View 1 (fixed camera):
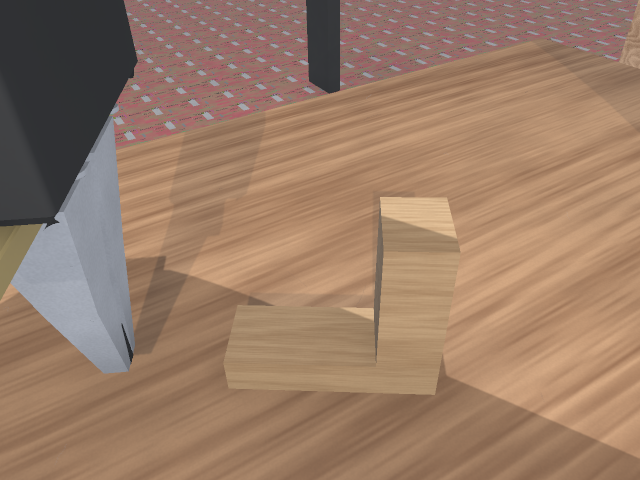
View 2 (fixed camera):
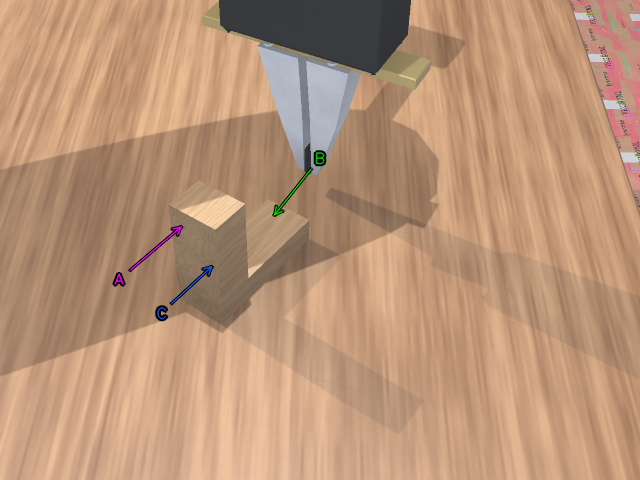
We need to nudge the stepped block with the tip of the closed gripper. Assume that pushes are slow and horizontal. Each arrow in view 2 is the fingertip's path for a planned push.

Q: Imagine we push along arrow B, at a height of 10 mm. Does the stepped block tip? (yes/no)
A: no
